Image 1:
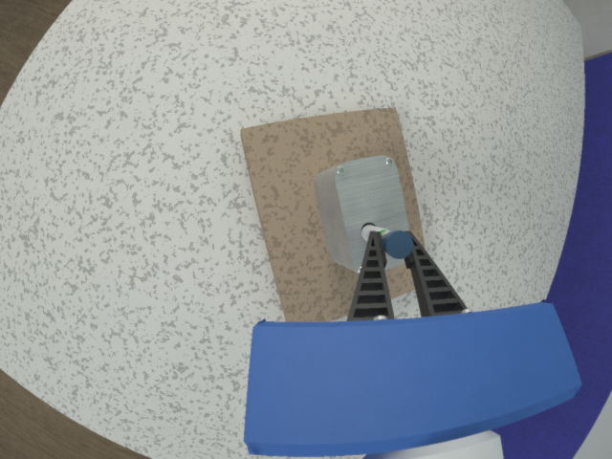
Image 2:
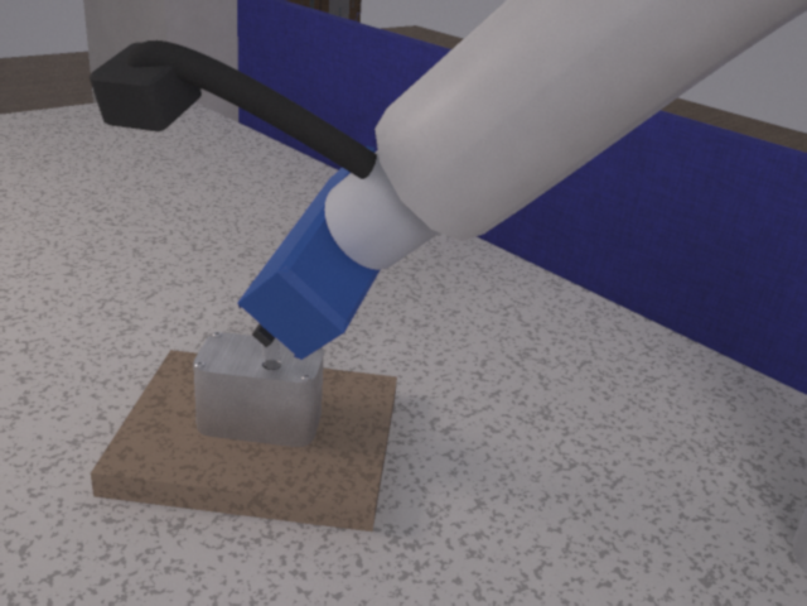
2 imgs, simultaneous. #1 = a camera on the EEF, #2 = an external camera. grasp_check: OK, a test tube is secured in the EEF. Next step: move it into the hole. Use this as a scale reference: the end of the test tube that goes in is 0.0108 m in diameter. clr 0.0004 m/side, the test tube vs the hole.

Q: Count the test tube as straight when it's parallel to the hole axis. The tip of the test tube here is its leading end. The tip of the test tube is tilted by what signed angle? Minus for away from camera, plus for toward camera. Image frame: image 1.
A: -14°

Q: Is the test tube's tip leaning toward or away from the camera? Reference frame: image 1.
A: It's leaning away from the camera.

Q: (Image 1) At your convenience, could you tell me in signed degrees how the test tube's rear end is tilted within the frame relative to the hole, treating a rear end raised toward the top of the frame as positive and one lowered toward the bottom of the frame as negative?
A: -3°

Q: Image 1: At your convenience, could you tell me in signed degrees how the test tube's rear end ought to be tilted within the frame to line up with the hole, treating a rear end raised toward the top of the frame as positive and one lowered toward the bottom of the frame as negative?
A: +3°

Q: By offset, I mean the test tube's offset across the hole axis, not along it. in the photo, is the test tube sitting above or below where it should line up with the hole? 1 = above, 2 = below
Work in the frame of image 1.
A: 2
